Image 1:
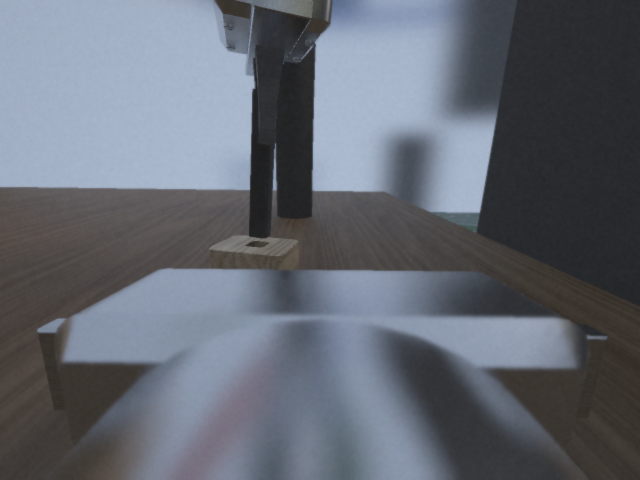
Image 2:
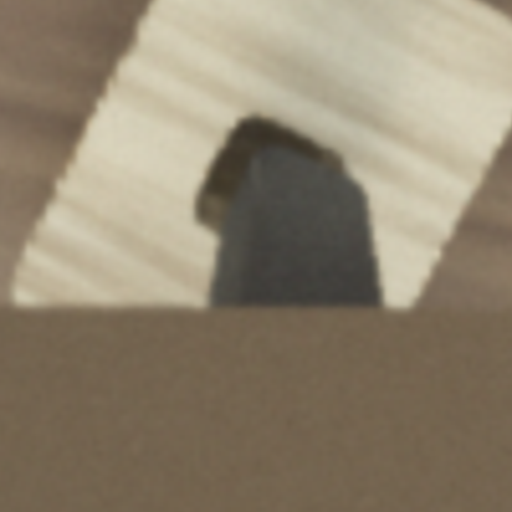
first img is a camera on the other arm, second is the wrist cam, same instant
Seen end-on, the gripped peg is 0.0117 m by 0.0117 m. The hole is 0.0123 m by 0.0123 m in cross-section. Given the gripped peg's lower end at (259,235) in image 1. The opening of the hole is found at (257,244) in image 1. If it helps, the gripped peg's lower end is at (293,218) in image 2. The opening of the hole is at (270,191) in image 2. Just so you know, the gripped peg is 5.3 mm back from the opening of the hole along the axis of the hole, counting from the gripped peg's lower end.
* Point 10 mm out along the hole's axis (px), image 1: (257,228)
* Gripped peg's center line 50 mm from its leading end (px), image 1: (262,154)
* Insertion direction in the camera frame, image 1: [-0.02, 0.96, 0.29]
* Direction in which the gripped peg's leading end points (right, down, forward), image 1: [-0.10, 0.94, 0.32]
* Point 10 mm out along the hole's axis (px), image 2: (275,209)
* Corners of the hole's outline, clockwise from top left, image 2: (243,106), (356,165), (296,276), (184,218)
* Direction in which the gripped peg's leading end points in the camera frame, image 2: [0.01, -0.21, 0.98]
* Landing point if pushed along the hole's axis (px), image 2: (289,208)
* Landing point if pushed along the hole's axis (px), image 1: (260,243)
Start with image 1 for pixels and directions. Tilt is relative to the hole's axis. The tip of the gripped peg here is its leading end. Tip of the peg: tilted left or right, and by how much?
Left by 4°
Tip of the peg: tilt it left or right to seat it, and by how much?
Right by 4°
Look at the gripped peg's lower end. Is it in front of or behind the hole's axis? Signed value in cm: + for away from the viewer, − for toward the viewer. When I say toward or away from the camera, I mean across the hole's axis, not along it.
0.20
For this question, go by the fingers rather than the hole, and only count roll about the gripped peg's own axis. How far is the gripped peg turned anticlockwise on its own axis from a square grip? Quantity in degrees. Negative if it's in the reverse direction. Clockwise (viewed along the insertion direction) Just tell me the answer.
-24
